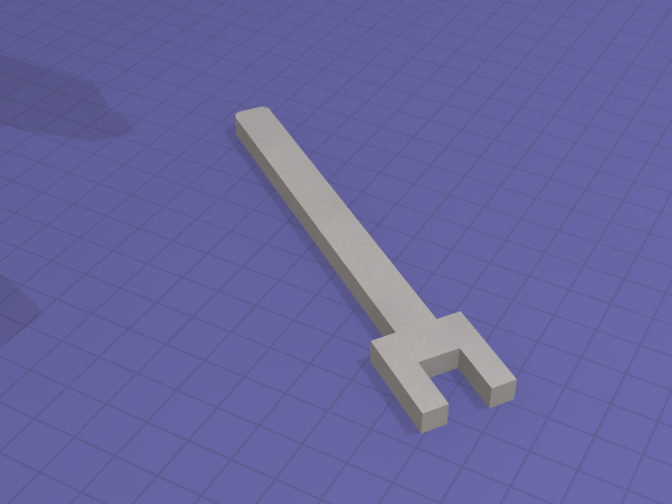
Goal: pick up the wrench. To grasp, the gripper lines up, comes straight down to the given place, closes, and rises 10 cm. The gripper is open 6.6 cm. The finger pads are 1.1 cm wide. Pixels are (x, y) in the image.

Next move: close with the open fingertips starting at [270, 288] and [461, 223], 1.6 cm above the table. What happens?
The fingers miss it, and close on air.
